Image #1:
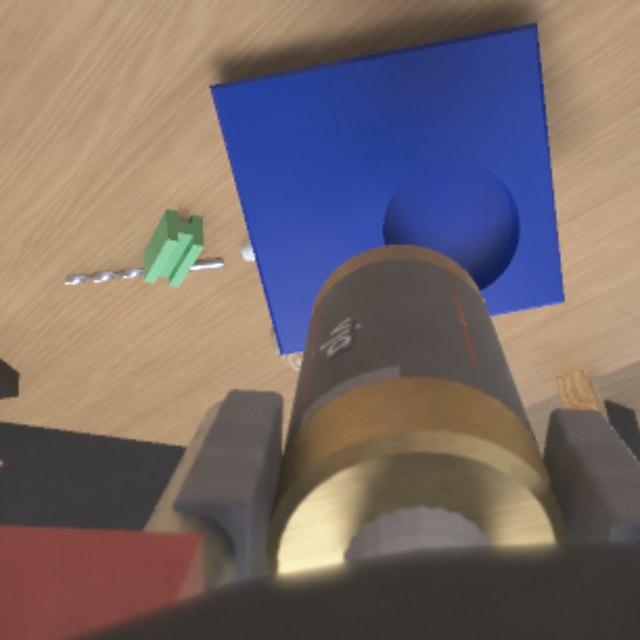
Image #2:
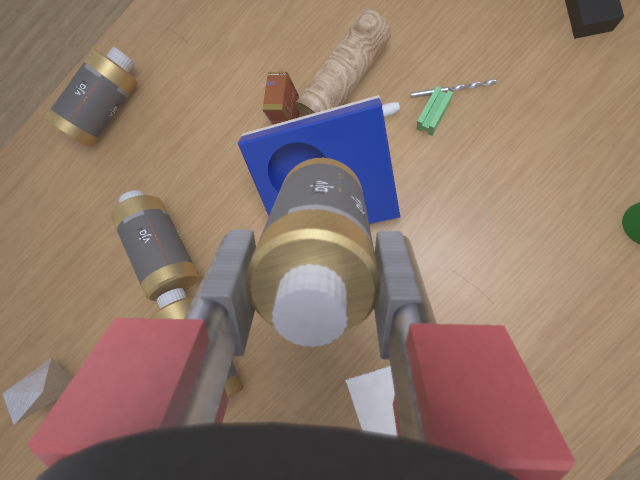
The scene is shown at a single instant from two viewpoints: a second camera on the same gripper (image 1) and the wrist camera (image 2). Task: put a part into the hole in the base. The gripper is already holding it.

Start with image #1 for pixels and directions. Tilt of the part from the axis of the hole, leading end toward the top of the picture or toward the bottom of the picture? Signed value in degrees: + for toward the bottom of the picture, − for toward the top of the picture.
-6.6

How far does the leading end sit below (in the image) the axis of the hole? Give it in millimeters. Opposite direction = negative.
12.1
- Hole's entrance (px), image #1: (451, 231)
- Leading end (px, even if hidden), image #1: (399, 327)
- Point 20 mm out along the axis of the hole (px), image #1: (459, 243)
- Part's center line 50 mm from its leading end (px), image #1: (408, 442)
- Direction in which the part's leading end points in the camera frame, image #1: [-0.05, -0.47, 0.88]
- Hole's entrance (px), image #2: (299, 173)
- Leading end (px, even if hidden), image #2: (321, 197)
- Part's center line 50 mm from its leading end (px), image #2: (317, 243)
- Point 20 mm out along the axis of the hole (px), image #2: (296, 185)
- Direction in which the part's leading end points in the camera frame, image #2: [0.04, -0.48, 0.88]
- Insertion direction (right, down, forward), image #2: [0.03, -0.58, 0.82]
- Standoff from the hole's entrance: 60.7 mm
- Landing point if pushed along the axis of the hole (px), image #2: (324, 154)
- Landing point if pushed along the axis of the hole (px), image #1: (392, 269)

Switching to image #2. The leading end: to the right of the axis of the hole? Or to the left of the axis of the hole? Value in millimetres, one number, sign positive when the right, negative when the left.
15.4

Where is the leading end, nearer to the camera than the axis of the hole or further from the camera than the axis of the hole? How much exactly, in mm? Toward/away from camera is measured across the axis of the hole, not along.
Nearer, 16.3 mm
